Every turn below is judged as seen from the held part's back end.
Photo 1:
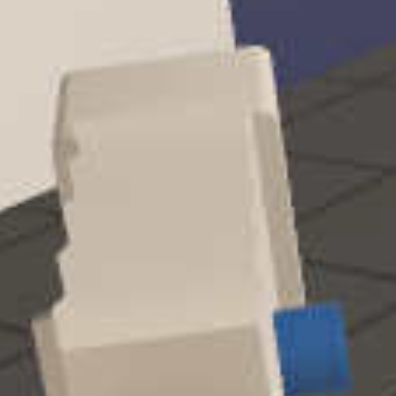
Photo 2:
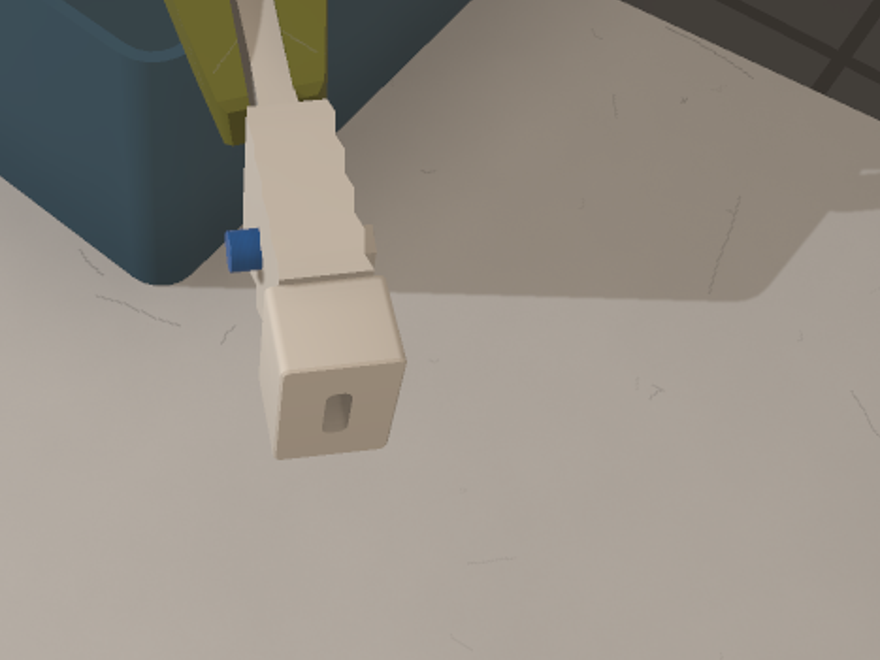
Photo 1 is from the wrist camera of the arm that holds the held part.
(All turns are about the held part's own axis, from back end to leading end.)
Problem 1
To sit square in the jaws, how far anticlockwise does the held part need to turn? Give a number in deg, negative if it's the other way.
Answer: -8
